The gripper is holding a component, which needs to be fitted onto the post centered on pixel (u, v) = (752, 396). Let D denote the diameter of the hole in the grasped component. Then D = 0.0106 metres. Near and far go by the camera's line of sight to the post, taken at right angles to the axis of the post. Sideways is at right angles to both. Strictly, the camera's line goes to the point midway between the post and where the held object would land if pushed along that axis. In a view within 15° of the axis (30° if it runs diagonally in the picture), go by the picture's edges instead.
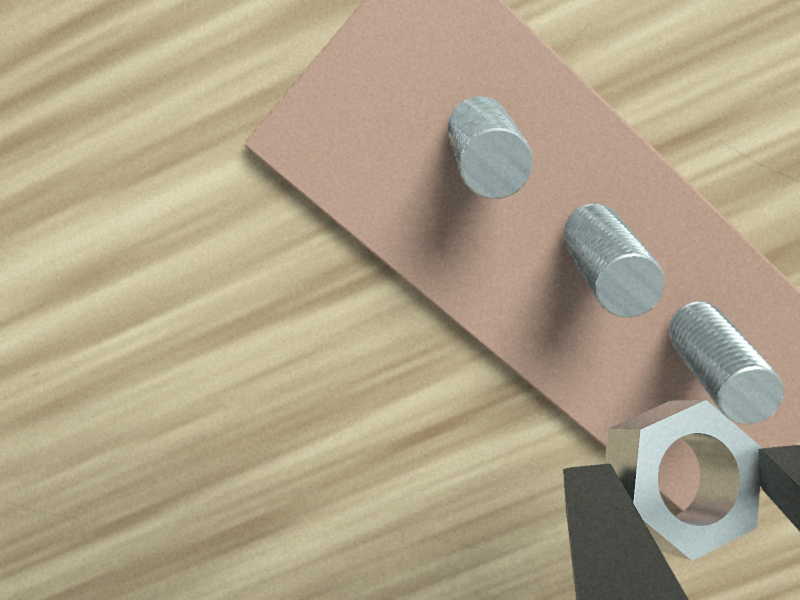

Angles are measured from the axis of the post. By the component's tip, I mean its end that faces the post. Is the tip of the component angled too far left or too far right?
Too far left
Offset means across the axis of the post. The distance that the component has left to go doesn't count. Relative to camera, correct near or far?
Far
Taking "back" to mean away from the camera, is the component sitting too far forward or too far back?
too far forward
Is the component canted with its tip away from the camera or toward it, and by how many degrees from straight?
Tip away from the camera, 17°
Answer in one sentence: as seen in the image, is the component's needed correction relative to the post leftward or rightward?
Its needed correction is rightward.
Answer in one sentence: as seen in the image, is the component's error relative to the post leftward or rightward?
Its error is leftward.
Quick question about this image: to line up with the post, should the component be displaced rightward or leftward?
It should be displaced rightward.
